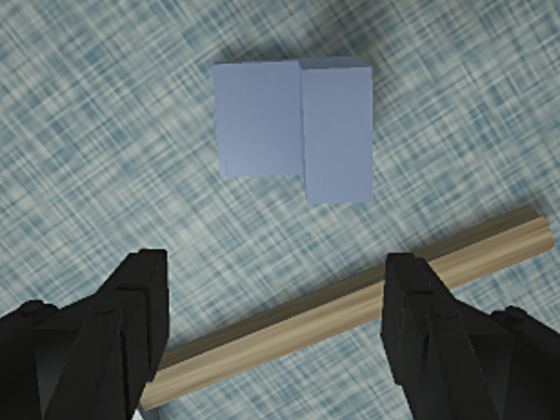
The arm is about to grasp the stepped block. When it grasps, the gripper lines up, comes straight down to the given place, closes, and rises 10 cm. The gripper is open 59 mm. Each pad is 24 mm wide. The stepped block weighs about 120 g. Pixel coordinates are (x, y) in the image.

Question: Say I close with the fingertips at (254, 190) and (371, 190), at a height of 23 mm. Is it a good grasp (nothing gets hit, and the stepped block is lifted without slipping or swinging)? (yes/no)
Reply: yes
